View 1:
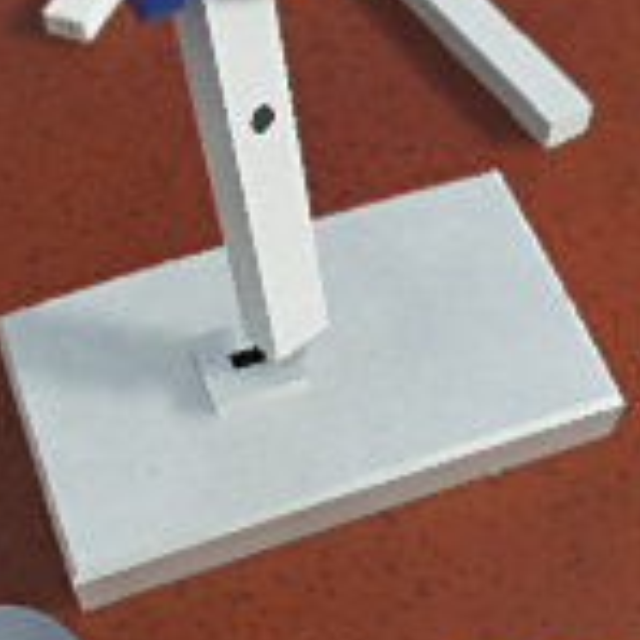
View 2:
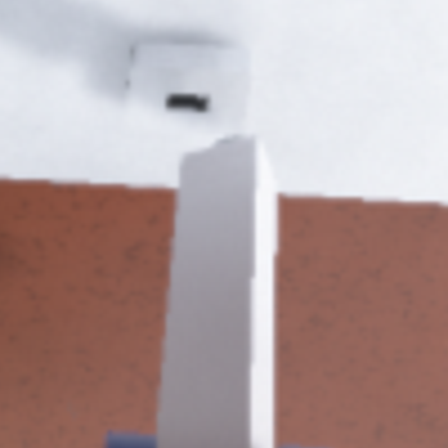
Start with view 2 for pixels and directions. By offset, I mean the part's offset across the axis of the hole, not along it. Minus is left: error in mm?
4.4 mm

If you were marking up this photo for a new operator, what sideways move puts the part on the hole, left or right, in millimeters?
Left, 4.4 mm

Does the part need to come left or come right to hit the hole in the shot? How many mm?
Left, 4.4 mm

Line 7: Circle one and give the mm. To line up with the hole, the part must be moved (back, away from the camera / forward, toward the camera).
Forward, toward the camera, 4.0 mm

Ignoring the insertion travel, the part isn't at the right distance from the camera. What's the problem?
It's too far from the camera.

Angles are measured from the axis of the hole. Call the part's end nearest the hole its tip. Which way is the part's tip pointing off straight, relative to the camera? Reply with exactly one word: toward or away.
away

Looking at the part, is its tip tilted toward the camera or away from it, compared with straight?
away

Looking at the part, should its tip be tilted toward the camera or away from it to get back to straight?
toward
